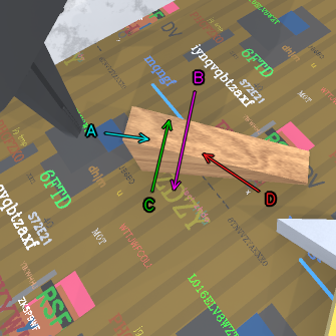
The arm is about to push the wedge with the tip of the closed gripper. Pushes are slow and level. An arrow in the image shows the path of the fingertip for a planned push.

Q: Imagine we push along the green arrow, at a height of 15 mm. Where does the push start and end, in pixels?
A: From (152, 191) to (168, 121)

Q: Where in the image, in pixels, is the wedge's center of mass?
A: (199, 150)

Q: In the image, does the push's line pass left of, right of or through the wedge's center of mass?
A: Left of it

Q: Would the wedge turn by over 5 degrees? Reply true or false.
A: true
